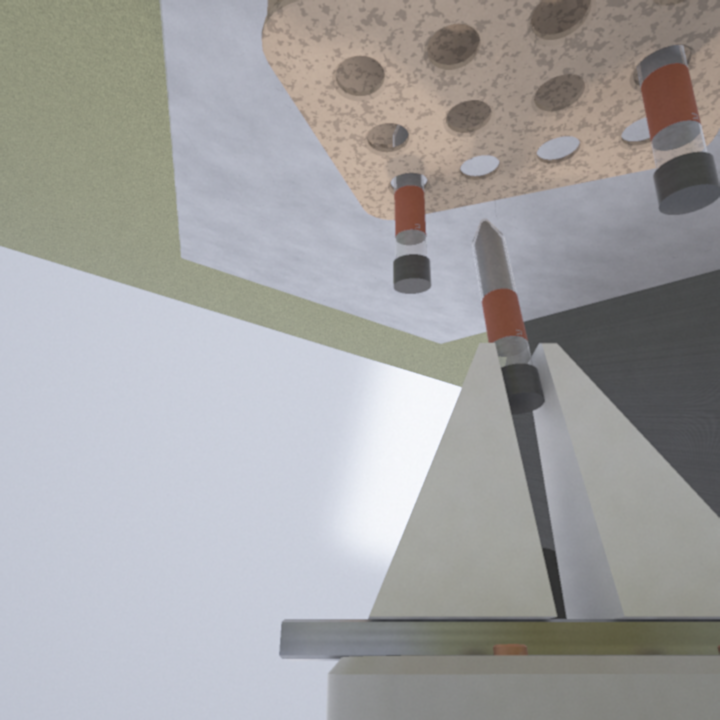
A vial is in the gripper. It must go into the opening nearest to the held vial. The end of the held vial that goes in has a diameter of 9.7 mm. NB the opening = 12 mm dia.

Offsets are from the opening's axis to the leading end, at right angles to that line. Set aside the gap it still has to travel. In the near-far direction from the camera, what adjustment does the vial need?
Move it nearer the camera.
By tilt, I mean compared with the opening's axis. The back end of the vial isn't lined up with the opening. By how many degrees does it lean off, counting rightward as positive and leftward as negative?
+4°
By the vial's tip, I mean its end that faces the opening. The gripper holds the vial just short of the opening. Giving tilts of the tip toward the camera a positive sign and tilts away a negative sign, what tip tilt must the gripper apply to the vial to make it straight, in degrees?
+16°
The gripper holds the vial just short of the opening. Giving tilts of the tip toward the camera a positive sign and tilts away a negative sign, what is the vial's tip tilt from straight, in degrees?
-16°
